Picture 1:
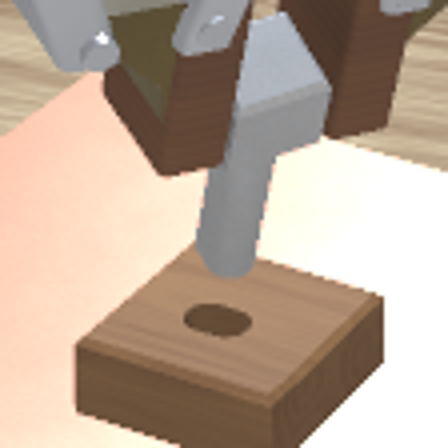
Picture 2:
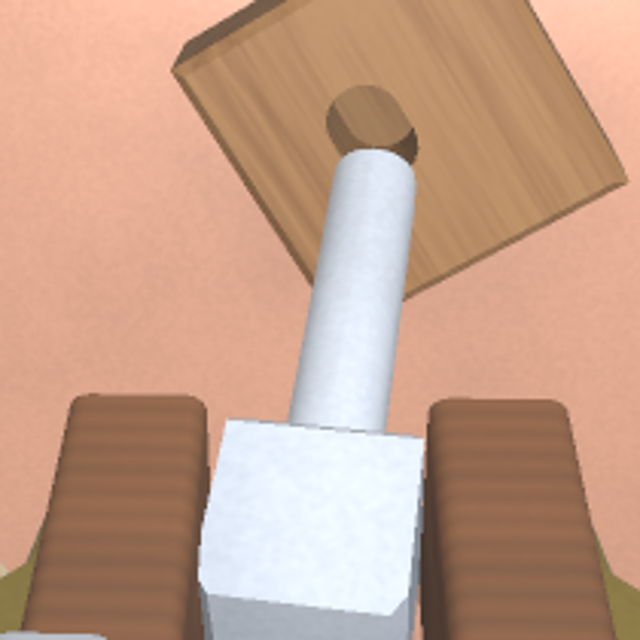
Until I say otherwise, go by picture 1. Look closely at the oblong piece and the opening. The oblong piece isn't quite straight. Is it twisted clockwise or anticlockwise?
clockwise
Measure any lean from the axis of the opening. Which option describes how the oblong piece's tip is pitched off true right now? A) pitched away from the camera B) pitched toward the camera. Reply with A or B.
A
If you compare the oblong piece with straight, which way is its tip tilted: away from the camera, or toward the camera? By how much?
Away from the camera, 24.1 degrees
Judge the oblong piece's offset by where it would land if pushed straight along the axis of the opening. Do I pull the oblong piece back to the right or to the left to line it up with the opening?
left
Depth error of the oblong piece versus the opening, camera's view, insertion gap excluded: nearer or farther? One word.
nearer
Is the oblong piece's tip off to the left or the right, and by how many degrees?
The left, 6.0°
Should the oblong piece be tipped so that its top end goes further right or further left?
left
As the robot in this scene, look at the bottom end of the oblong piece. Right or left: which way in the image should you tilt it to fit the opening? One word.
right
